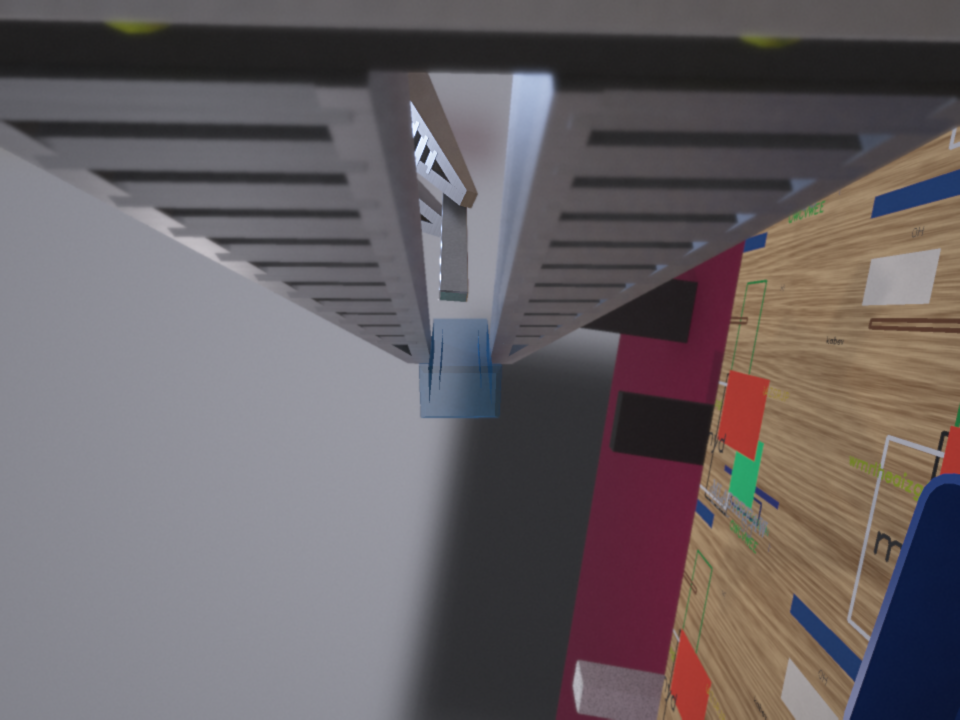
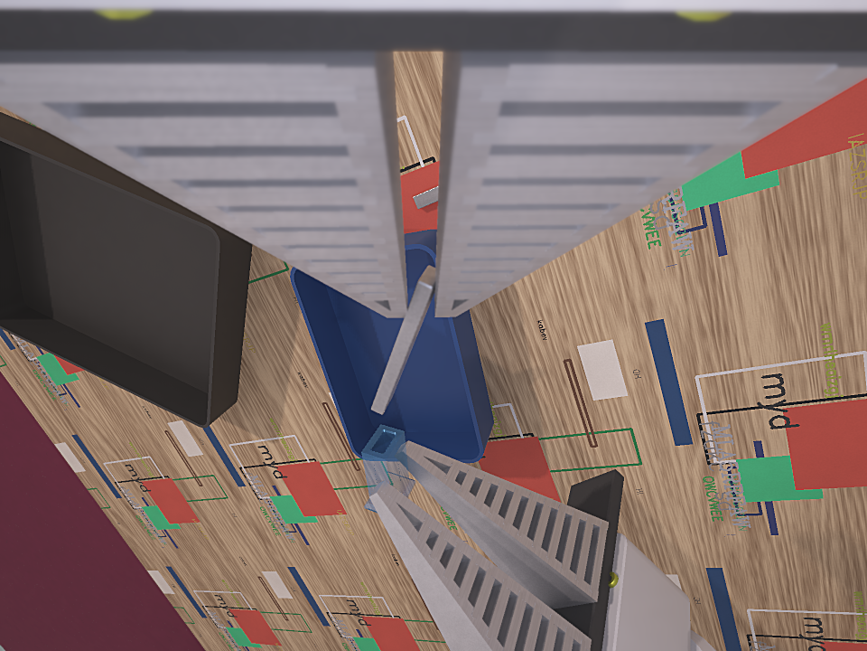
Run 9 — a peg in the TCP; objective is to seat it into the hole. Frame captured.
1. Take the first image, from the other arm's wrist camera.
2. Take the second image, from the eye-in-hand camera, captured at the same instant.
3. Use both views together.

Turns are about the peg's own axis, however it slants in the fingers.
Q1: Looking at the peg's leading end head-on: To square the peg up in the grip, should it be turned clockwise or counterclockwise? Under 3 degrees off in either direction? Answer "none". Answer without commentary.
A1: clockwise
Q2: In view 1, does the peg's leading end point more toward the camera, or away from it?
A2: toward
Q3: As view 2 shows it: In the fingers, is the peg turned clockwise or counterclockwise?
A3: clockwise
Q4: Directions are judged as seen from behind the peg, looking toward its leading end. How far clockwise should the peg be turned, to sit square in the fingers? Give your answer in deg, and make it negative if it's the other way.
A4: -20
